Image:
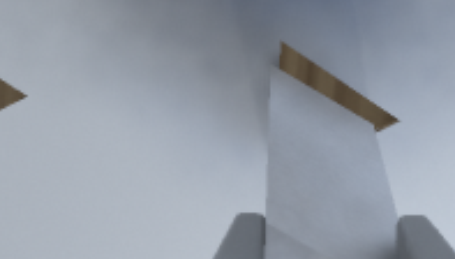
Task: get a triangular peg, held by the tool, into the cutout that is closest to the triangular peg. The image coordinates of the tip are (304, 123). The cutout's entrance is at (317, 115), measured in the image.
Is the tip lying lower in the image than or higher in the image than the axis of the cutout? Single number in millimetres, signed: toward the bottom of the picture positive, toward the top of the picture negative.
0.3

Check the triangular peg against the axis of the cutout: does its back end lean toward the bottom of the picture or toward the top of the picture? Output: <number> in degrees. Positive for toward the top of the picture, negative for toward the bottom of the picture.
-1.3

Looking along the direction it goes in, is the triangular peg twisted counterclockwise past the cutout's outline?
Yes.

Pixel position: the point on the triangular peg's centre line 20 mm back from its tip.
(307, 166)

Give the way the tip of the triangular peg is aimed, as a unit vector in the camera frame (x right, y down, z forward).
[0.01, -0.33, 0.94]

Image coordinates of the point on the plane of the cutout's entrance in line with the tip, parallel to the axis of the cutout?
(304, 117)

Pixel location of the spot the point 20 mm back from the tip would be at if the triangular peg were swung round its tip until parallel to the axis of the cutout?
(307, 162)

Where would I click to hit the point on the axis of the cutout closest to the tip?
(318, 121)

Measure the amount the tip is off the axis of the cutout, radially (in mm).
1.7
